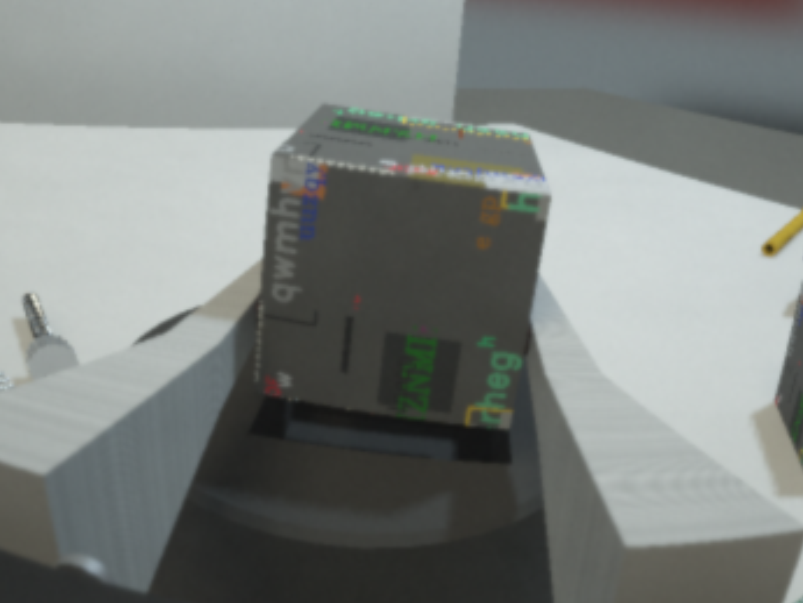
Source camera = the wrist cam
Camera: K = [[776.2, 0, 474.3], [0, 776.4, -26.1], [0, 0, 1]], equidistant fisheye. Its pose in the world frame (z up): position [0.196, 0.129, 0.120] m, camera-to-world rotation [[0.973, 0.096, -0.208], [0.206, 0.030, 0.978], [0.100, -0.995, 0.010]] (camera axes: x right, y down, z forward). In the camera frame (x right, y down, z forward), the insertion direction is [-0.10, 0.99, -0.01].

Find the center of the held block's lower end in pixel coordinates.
[391, 356]

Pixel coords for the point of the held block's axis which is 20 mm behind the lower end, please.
[403, 260]

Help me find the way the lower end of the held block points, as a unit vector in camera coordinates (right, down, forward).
[-0.14, 0.99, 0.01]

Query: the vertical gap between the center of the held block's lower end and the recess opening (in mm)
9.4

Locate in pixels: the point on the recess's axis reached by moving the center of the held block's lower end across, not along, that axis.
[392, 348]

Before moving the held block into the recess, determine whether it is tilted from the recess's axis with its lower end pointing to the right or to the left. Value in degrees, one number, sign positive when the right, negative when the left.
-2

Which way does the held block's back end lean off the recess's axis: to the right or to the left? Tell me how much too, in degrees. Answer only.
2° right

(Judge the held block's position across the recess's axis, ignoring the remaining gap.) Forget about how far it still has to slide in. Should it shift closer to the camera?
No

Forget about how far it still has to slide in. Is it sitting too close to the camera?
Yes

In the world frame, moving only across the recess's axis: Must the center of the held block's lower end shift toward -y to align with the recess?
No

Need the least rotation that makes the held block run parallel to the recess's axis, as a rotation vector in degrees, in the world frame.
[-1, -2, 0]

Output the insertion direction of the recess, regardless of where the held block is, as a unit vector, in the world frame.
[0.00, 0.00, -1.00]
